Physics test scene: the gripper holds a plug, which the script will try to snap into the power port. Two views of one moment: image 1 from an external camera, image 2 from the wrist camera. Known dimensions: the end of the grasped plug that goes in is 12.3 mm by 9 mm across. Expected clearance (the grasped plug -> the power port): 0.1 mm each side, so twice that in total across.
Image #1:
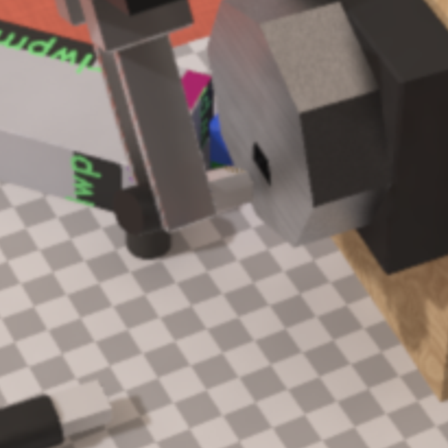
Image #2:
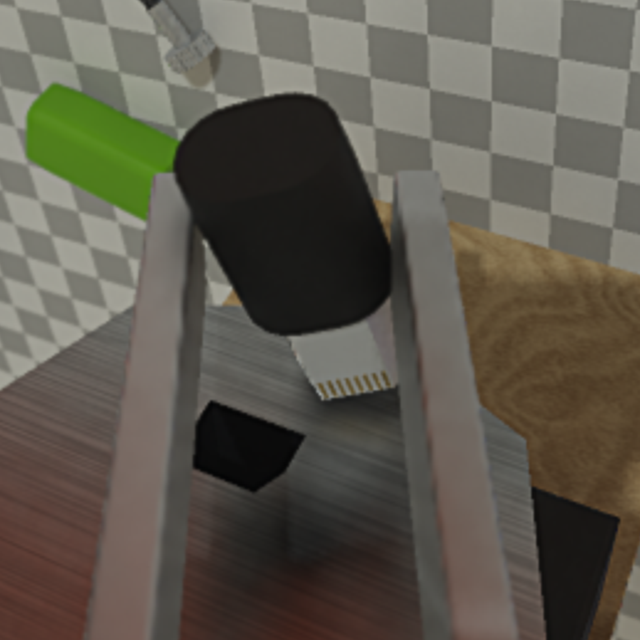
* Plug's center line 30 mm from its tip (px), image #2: (283, 206)
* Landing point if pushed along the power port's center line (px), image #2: (357, 376)
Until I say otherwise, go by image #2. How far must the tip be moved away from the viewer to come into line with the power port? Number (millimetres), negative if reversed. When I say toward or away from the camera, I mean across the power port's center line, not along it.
-9
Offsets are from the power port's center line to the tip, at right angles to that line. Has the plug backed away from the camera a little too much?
Yes
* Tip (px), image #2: (356, 361)
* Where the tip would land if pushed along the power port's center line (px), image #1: (249, 180)
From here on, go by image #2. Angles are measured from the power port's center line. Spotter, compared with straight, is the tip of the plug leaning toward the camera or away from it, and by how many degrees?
Away from the camera, 6°
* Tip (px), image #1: (241, 183)
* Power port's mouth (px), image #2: (239, 447)
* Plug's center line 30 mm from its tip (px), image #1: (155, 205)
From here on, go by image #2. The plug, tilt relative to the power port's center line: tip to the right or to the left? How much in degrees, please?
Right, 14°
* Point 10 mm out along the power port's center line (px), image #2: (231, 392)
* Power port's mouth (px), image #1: (261, 161)
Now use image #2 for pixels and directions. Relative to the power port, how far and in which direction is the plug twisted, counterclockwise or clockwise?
It's twisted 26° counterclockwise.
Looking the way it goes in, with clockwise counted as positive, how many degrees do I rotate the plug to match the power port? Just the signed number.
+26
